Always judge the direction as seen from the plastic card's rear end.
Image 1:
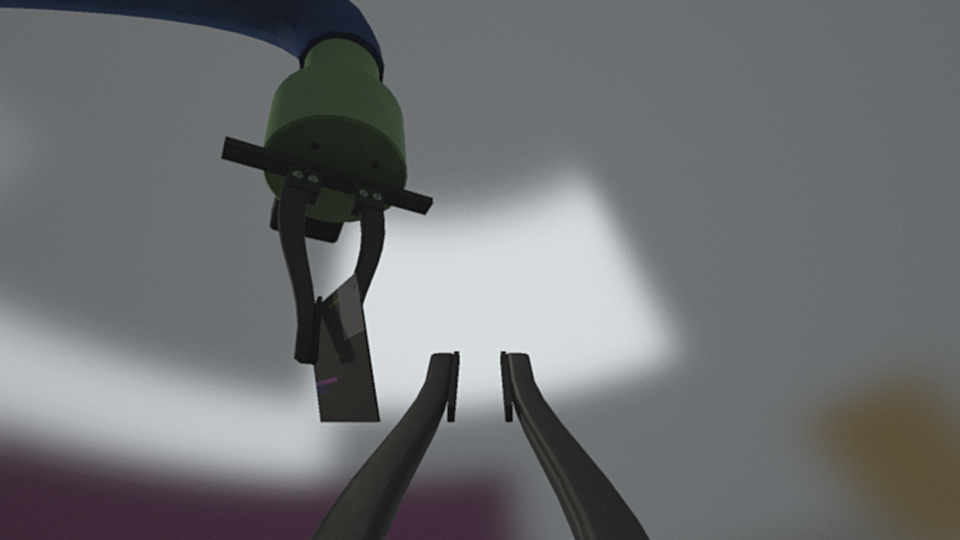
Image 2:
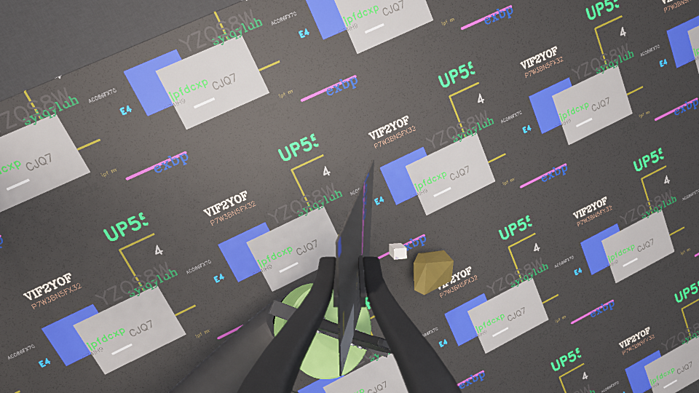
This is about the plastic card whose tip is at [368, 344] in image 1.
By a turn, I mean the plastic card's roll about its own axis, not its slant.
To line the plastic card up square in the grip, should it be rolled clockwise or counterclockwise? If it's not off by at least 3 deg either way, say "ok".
Counterclockwise

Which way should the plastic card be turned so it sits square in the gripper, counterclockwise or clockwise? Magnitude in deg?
16 deg counterclockwise

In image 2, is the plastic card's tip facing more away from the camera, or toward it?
Away
